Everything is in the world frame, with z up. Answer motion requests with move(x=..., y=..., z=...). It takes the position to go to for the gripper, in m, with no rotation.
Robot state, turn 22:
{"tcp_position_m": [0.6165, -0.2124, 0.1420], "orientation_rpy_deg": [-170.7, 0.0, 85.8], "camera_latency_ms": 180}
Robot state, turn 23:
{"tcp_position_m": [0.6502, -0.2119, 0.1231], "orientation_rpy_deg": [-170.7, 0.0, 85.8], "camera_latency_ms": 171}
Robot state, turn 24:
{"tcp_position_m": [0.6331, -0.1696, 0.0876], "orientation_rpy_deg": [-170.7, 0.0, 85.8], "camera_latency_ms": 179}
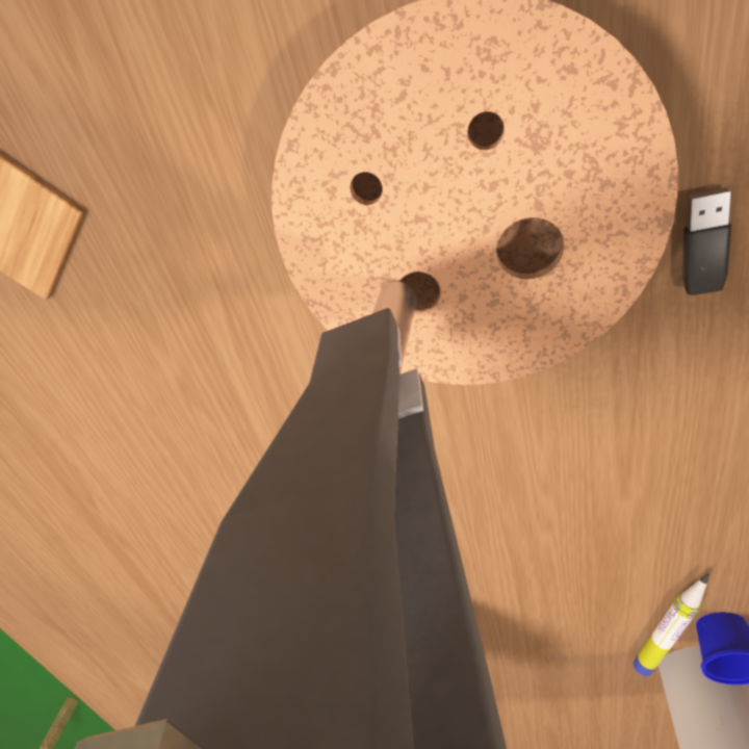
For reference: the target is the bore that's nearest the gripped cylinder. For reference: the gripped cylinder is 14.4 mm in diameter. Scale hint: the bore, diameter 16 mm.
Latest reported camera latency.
179 ms

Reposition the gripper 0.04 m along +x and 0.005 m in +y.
move(x=0.6731, y=-0.1646, z=0.0876)

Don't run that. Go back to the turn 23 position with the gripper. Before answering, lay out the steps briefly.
Now at [0.6331, -0.1696, 0.0876]
Move by [0.0171, -0.0423, 0.0355]
x: 0.6331 + 0.0171 = 0.6502
y: -0.1696 - 0.0423 = -0.2119
z: 0.0876 + 0.0355 = 0.1231
Answer: move(x=0.6502, y=-0.2119, z=0.1231)
